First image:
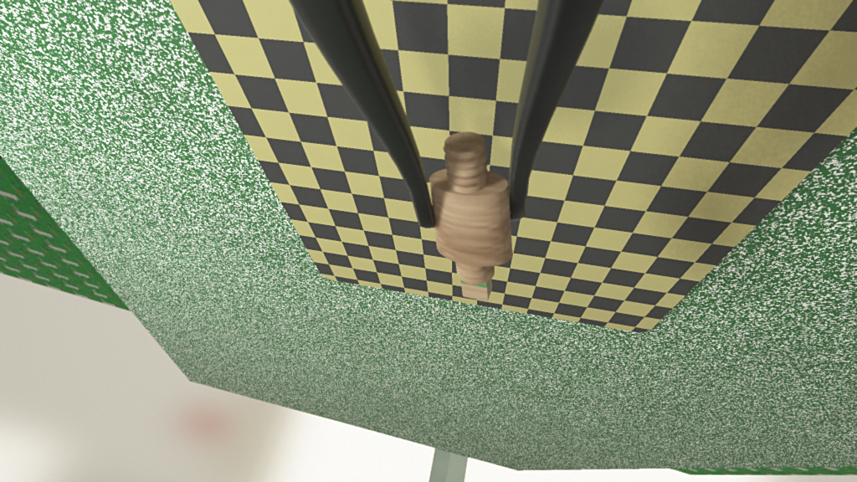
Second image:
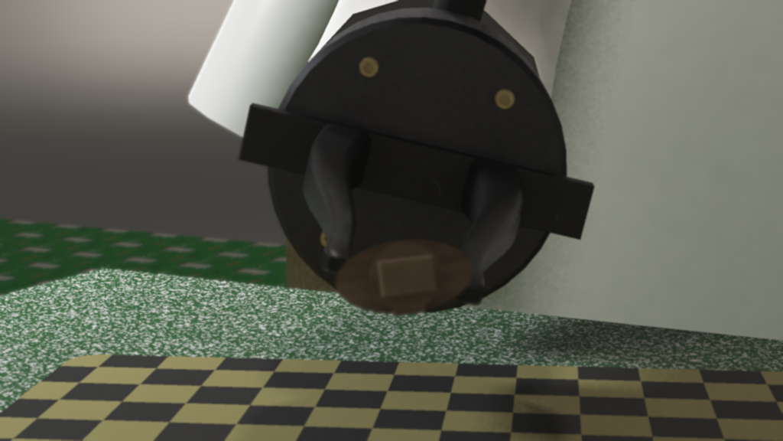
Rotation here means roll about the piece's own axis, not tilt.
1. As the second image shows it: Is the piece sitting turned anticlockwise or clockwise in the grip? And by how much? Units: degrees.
Anticlockwise, 20°

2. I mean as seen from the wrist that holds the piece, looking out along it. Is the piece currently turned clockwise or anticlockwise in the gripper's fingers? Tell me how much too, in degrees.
Clockwise, 20°

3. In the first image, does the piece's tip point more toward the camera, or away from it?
Away
